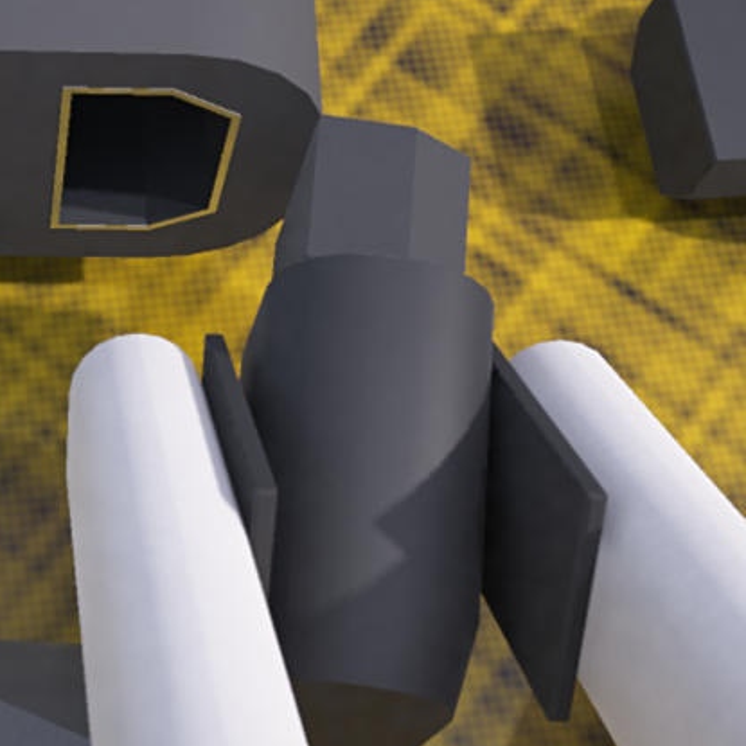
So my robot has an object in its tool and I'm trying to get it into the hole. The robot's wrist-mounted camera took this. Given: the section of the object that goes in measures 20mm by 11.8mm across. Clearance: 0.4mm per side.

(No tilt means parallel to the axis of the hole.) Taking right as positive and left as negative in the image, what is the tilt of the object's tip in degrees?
8°
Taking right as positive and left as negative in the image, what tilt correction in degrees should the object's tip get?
-8°
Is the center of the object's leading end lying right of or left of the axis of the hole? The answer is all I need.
right
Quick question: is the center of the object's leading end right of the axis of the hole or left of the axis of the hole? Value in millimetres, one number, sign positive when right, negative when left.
18
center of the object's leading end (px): (371, 190)
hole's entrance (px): (142, 164)
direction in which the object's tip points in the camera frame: [0.14, -0.92, 0.37]
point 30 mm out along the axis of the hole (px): (150, 516)
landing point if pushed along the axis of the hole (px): (367, 141)
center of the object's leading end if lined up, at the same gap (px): (143, 212)
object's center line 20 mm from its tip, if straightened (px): (390, 429)
